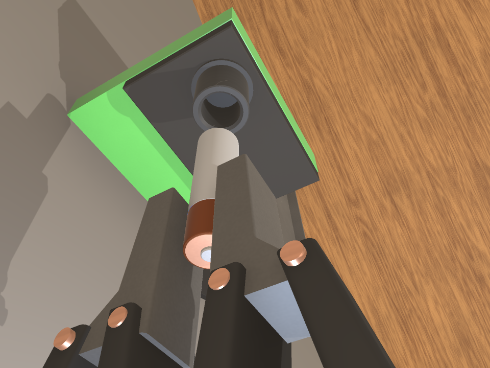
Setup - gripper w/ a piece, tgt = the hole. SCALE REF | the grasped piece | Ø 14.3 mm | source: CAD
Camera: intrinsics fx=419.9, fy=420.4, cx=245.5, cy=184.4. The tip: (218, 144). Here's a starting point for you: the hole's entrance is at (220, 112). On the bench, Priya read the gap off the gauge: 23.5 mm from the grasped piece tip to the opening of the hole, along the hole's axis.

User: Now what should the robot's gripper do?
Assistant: It's lined up and straight, so guide it straight in.
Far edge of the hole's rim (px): (219, 129)
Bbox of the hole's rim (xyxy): [200, 94, 240, 129]
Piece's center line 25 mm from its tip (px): (214, 190)
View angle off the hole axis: 29°
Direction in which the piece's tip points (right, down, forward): [-0.01, -0.62, 0.78]
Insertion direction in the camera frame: [-0.01, -0.62, 0.78]
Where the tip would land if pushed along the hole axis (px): (220, 111)
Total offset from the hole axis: 0 mm
